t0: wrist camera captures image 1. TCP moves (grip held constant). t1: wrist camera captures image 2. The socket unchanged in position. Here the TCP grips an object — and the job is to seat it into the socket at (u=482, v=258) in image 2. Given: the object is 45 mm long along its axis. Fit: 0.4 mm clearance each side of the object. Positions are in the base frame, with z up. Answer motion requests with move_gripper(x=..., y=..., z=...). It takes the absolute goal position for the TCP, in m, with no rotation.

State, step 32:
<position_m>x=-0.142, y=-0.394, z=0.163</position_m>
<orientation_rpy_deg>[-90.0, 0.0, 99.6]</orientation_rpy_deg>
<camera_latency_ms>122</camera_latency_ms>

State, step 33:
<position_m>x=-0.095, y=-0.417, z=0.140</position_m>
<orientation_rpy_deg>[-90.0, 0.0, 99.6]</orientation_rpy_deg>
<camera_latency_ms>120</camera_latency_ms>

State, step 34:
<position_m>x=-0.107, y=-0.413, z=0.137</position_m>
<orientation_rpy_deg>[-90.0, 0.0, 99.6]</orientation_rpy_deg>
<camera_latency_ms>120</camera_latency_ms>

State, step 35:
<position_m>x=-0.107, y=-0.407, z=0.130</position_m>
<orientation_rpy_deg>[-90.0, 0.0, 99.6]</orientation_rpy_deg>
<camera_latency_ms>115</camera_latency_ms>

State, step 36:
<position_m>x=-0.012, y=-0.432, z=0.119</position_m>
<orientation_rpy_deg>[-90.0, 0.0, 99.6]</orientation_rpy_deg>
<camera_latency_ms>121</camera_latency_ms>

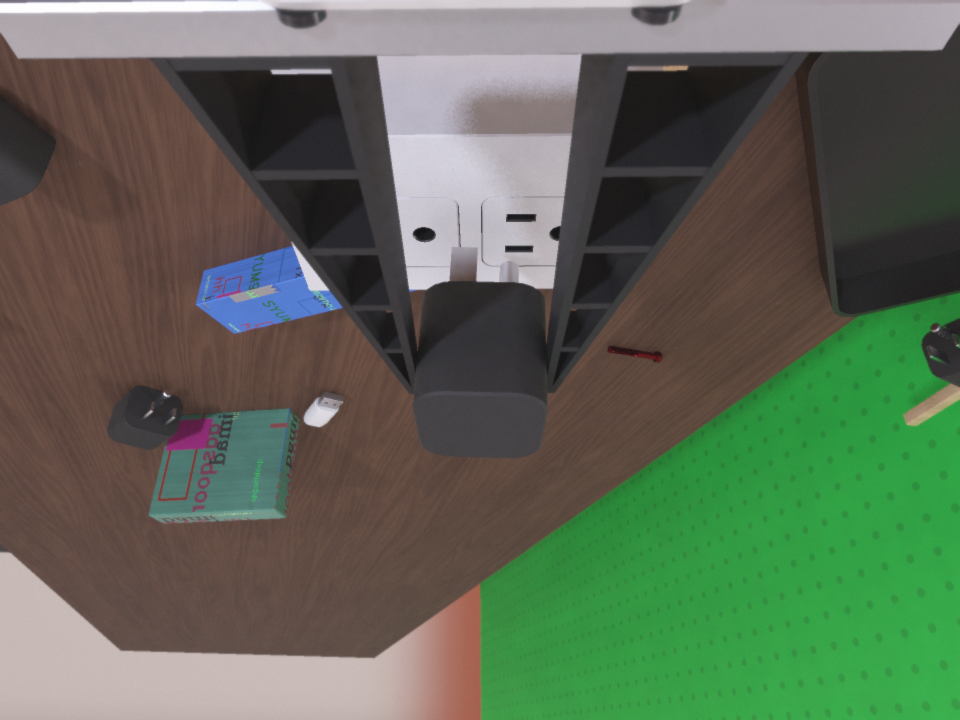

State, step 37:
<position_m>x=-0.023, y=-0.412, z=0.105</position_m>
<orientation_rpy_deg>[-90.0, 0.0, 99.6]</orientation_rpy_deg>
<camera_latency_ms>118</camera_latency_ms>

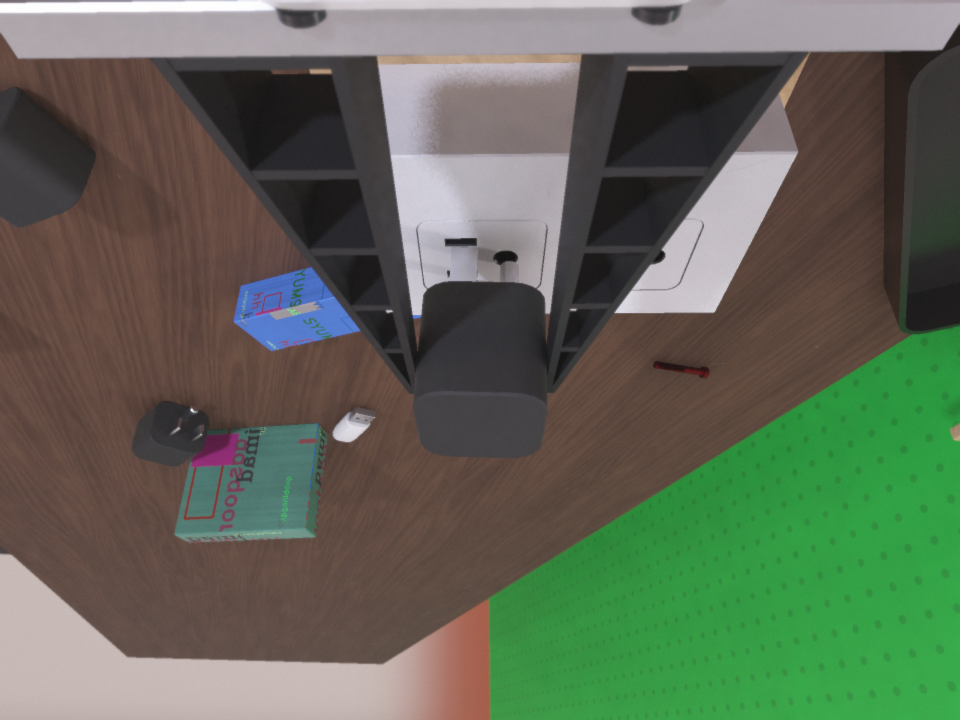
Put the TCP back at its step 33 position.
move_gripper(x=-0.095, y=-0.417, z=0.140)
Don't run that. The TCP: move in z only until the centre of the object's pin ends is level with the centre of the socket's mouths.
move_gripper(x=-0.023, y=-0.412, z=0.104)
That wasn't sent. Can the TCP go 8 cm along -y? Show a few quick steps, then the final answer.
Now at x=-0.023, y=-0.412, z=0.105
Move by x=0.000, y=-0.080, z=0.000
x: -0.023 + 0.000 = -0.023
y: -0.412 - 0.080 = -0.492
z: 0.105 + 0.000 = 0.105
Answer: move_gripper(x=-0.023, y=-0.492, z=0.105)
